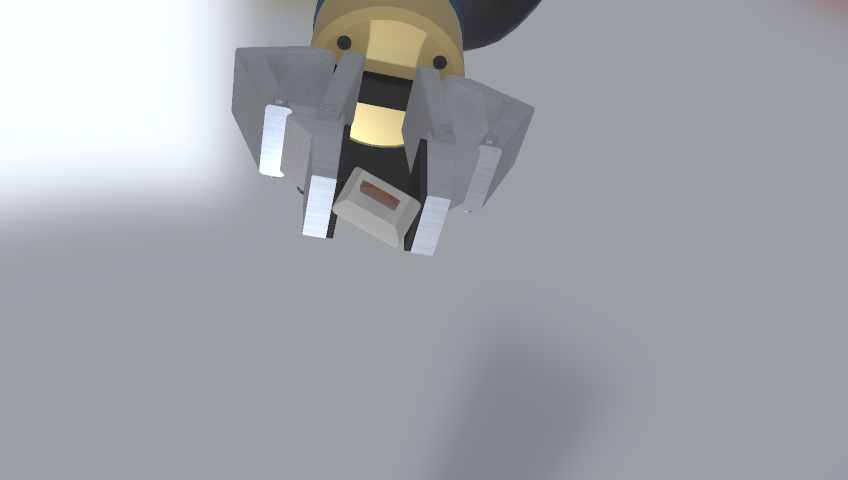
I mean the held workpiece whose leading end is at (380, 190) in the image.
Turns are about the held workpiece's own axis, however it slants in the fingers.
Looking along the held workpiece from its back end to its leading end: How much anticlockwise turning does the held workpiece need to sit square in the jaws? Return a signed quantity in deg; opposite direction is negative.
-20

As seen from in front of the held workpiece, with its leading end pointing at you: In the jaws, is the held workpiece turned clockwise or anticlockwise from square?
clockwise
